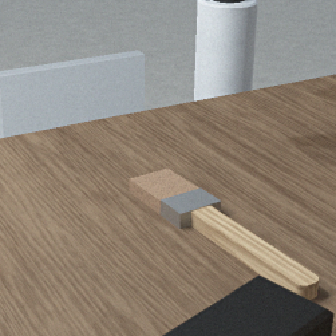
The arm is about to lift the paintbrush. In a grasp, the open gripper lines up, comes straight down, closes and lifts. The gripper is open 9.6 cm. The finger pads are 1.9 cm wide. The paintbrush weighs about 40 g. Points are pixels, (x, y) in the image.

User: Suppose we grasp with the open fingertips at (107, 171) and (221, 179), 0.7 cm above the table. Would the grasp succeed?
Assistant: No
